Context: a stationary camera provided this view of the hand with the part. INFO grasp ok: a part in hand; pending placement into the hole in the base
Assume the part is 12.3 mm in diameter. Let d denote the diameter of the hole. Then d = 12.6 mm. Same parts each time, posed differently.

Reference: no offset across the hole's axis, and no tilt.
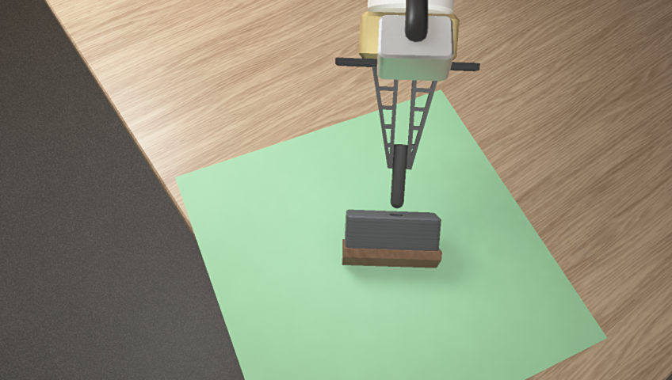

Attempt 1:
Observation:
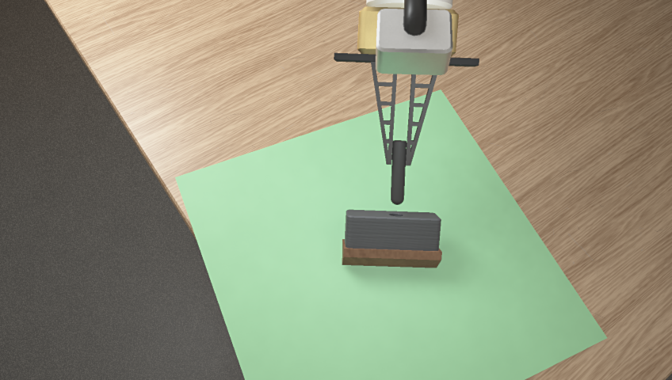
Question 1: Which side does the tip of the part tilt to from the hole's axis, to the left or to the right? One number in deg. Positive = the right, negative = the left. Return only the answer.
2
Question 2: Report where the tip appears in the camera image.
(397, 204)
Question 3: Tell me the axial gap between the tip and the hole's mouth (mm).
10 mm

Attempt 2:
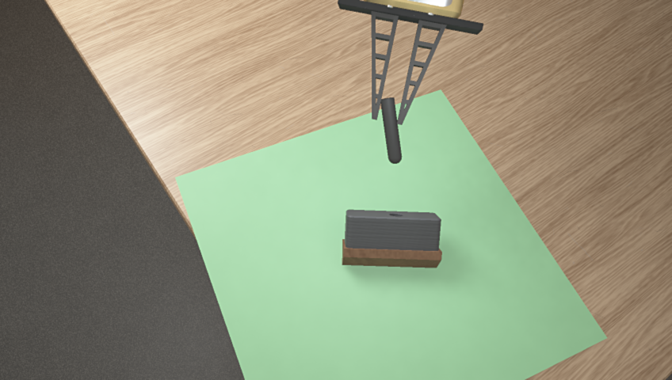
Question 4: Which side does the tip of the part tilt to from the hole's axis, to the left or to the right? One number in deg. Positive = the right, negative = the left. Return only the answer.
11
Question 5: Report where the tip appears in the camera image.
(395, 163)
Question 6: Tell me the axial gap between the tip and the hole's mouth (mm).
47 mm

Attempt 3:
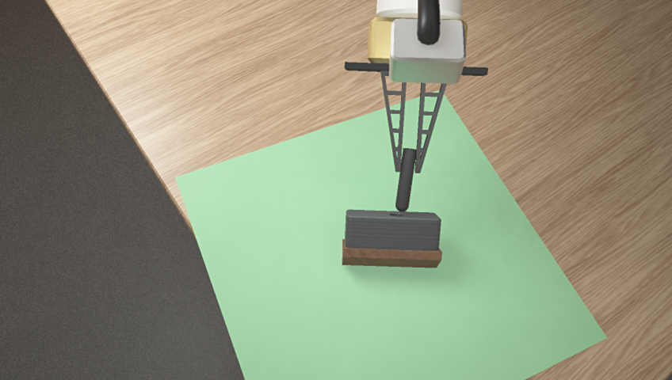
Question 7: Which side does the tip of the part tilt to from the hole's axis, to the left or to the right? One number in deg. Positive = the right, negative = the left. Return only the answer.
-4
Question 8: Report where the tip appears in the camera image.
(401, 211)
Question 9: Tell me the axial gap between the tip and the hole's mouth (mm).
3 mm

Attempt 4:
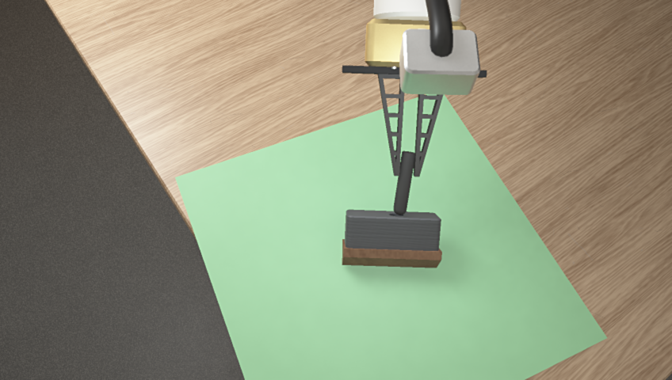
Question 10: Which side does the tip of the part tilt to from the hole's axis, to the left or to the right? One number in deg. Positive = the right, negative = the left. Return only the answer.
-5
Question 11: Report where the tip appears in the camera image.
(399, 214)
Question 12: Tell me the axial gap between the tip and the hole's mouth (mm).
0 mm
